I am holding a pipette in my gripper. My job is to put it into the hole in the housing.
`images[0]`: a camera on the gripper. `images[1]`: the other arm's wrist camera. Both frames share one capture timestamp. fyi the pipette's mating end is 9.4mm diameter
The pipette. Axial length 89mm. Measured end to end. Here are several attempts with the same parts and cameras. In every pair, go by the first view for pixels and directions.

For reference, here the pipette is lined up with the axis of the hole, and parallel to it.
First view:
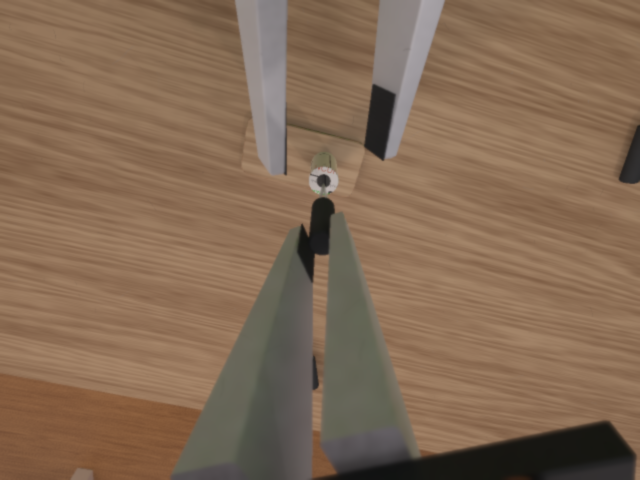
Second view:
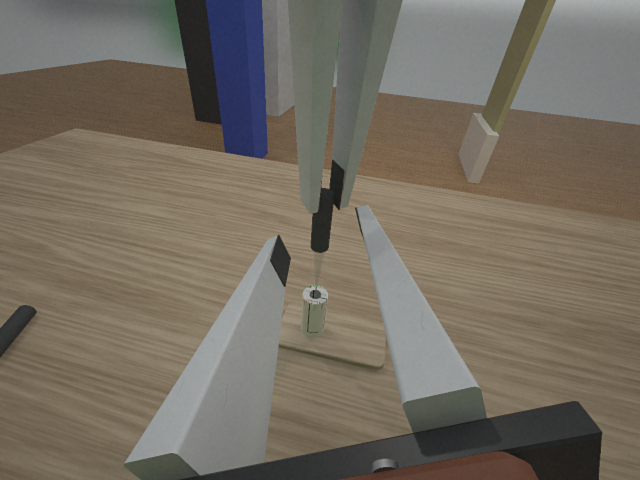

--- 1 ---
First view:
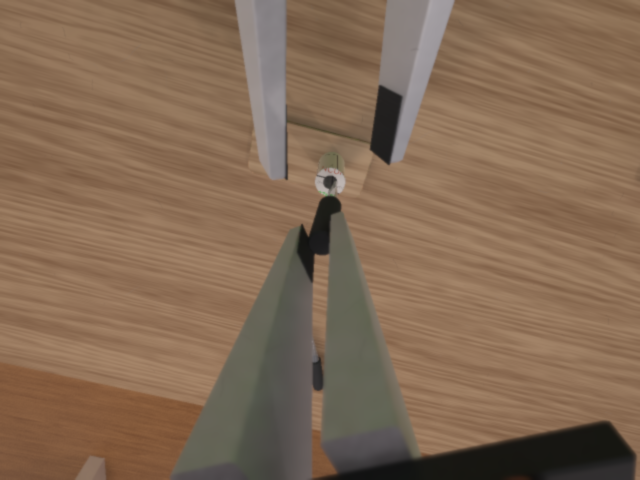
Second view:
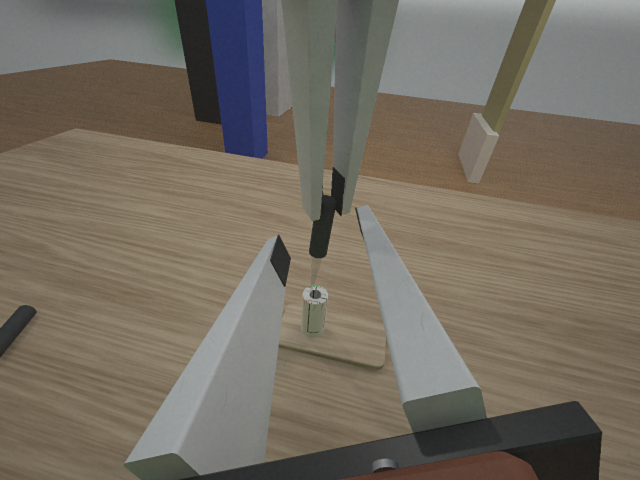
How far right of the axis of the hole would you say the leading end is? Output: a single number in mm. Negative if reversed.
+3.9
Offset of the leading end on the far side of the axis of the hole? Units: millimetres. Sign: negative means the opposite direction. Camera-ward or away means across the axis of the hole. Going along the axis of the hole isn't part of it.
-1.8

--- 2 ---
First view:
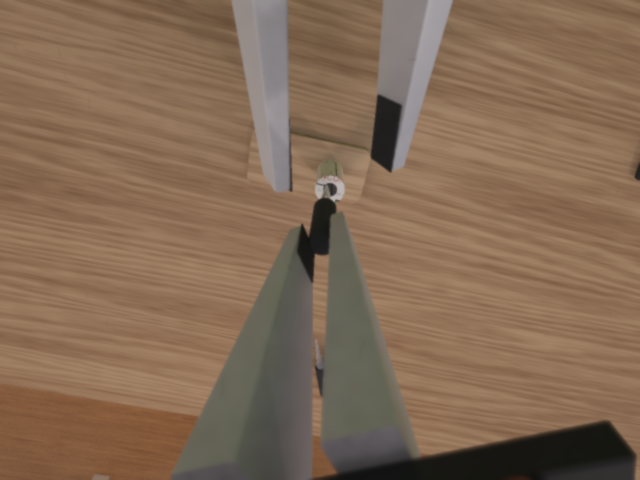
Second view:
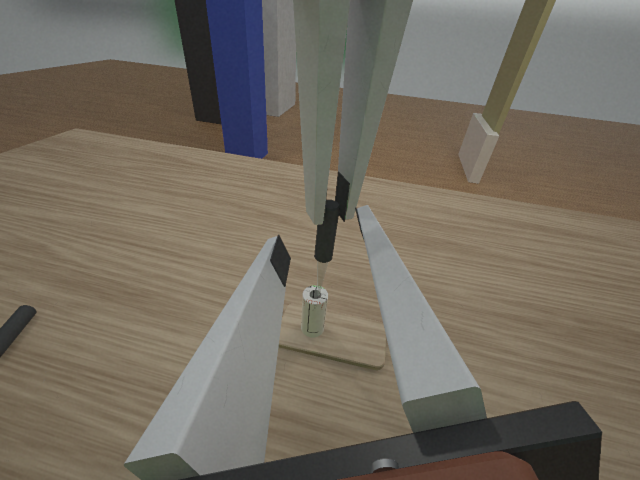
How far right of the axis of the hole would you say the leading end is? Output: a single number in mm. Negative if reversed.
-2.4
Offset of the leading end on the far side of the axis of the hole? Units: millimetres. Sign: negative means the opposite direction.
-3.9

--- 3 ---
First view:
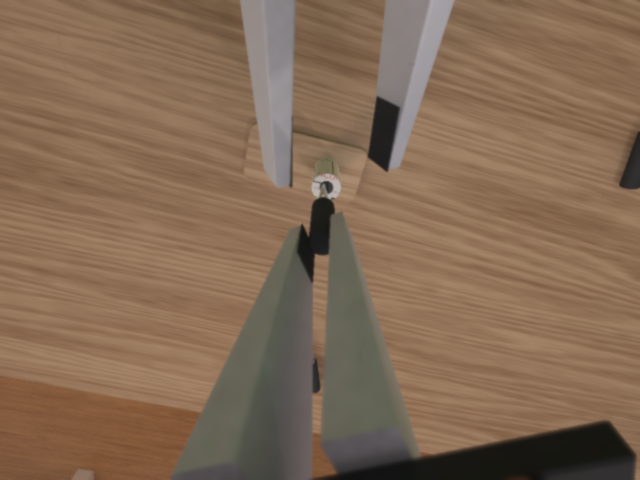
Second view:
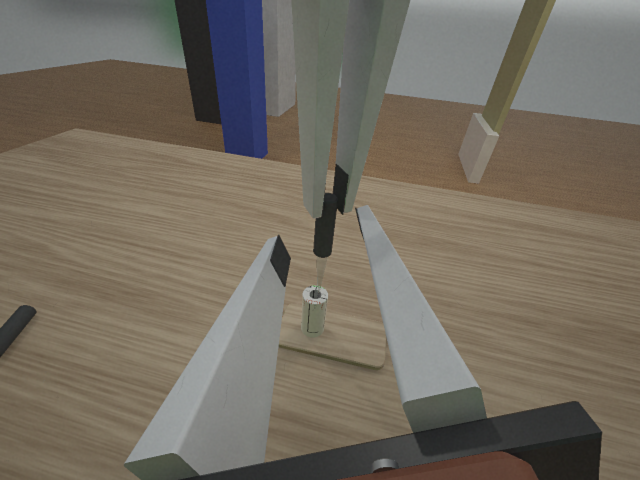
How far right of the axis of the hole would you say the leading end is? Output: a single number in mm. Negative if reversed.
-2.0
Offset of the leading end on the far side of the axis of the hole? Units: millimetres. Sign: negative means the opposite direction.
-4.8

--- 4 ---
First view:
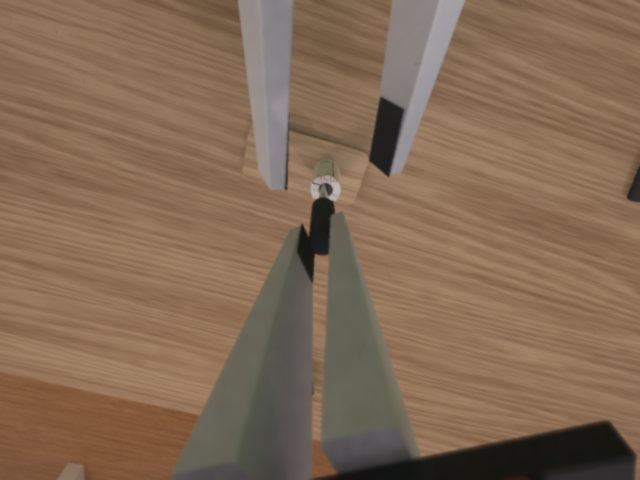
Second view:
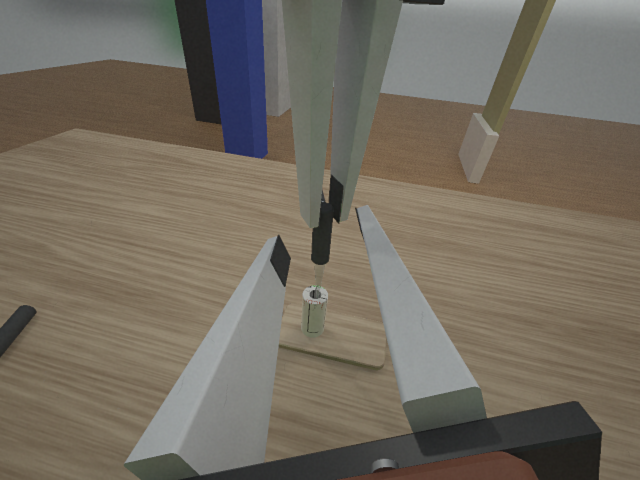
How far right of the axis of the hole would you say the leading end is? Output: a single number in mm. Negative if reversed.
-1.7
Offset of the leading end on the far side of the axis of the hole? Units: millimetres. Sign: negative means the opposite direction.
-3.8
